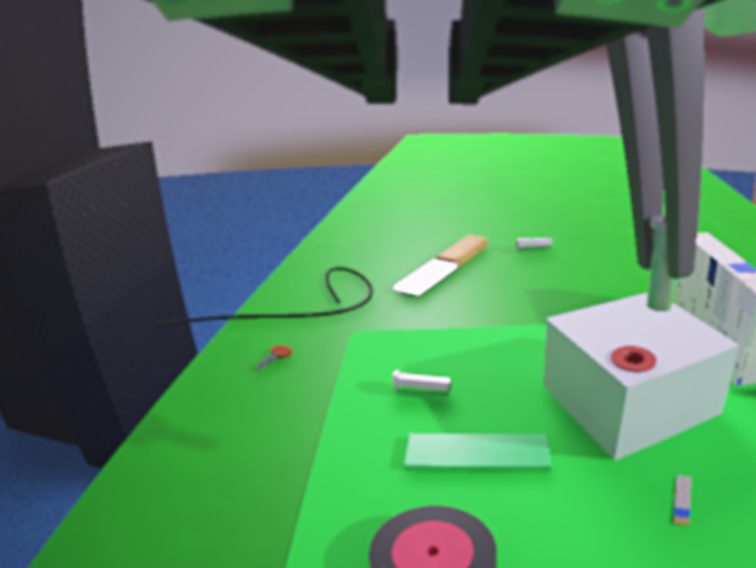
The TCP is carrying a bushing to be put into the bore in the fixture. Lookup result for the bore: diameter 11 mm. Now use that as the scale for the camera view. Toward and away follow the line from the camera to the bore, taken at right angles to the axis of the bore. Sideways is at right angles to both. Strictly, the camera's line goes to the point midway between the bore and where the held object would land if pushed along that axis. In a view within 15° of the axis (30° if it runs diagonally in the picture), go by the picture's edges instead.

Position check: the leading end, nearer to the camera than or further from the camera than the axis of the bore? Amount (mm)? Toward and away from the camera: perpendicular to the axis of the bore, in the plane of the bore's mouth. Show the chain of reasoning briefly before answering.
Leading end at [658, 306], bore at [634, 357]
Gap along the axis ≈ 55.5 mm
Pushed straight in, it lands at [638, 425]
Its miss has a component of 66.2 px nearer to the camera
Scale that way ≈ 1.24 px/mm
Offset = 66.2 / 1.24 = 53.4 mm
Answer: nearer, 53.4 mm

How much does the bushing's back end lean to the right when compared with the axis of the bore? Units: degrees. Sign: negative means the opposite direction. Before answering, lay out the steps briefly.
Leading end at [658, 306]
20 mm back along its center line: [665, 255]
If it were straight, that would be at [665, 255]
The difference has a component of 0.0 px to the left
At about 2.79 px/mm, that's 0.0 / 2.79 = 0.0 mm
Its back end leans asin(0.0 / 20) = 0° that way
Answer: 0

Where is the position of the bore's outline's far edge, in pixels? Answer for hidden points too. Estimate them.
[635, 351]

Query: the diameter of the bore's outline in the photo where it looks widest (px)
22 px

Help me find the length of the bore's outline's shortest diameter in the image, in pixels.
11 px

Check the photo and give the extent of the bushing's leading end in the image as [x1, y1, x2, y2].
[645, 300, 671, 312]

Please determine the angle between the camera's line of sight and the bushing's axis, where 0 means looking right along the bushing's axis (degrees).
64°

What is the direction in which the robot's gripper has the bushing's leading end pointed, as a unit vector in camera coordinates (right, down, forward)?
[0.03, 0.91, 0.41]
